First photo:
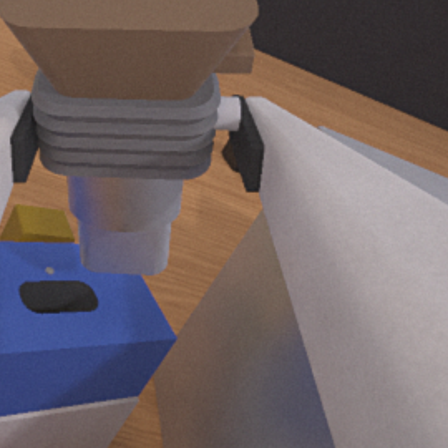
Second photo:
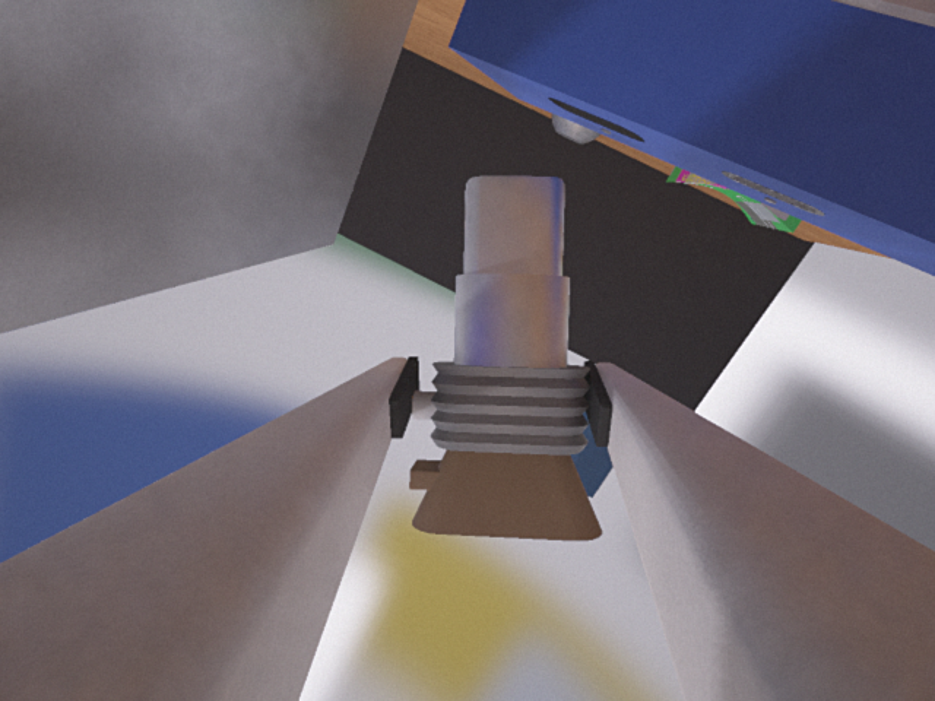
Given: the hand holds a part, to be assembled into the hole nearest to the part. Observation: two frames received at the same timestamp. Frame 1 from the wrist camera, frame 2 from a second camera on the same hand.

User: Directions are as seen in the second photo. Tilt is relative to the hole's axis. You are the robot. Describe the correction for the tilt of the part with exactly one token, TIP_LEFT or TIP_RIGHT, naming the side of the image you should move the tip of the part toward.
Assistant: TIP_RIGHT
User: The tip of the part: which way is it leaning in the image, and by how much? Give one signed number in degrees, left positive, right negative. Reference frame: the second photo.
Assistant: 24°
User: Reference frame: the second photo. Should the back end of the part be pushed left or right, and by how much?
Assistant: Left, 24°
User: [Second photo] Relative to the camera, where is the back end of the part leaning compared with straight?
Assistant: Toward the camera
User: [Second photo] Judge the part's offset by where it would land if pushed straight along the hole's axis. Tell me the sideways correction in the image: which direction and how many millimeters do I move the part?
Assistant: Right, 8.5 mm
